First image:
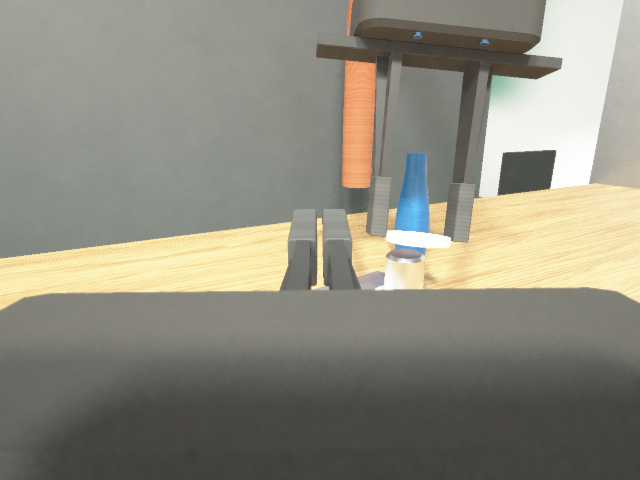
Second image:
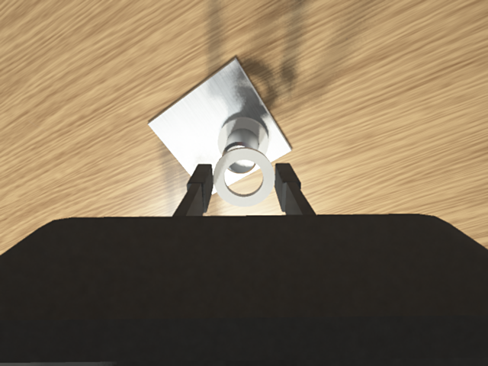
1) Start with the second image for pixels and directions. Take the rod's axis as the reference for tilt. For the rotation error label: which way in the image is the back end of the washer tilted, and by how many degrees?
Right, 3°
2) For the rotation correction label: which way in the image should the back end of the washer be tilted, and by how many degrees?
Left, 3°
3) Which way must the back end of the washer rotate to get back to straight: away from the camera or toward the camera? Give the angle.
Away from the camera, 9°
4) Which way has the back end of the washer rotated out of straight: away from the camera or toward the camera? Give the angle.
Toward the camera, 9°
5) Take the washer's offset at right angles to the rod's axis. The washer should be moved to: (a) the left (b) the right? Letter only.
a
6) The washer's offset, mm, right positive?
5.0 mm
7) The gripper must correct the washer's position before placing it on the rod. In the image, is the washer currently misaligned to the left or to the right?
To the right
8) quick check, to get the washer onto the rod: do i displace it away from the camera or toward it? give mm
toward the camera, 6.6 mm
